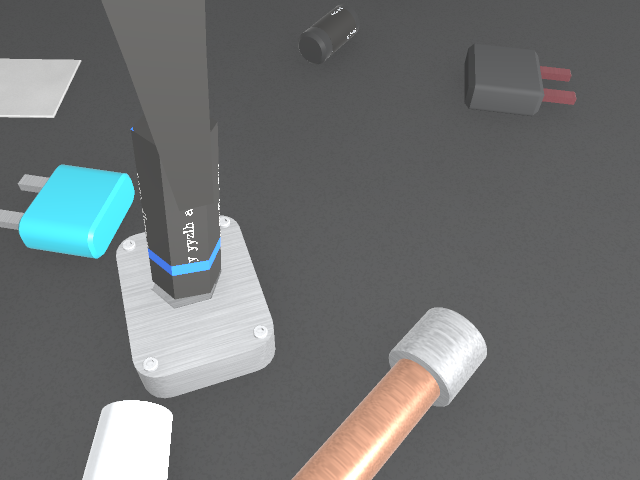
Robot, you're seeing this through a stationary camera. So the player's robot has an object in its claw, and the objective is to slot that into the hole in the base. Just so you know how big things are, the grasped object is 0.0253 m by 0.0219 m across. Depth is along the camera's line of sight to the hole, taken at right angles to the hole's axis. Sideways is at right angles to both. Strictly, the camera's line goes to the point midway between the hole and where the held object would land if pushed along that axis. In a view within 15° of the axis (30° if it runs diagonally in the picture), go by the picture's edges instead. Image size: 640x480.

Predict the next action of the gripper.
Tilt the object's back end 7 degrees to the left and 6 degrees nearer to the camera, pivoting on its lower end. Shift the object 1 mm to the left and 1 mm further from the camera. Then guide it straight in.
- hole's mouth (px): (186, 278)
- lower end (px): (187, 274)
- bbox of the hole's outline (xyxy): [153, 253, 219, 306]
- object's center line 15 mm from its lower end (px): (185, 245)
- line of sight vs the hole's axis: 38 degrees
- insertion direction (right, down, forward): [-0.02, 0.64, 0.77]
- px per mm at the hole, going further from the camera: 2.1
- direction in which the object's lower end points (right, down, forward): [-0.10, 0.74, 0.66]
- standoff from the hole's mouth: 3 mm
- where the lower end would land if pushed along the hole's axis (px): (188, 279)
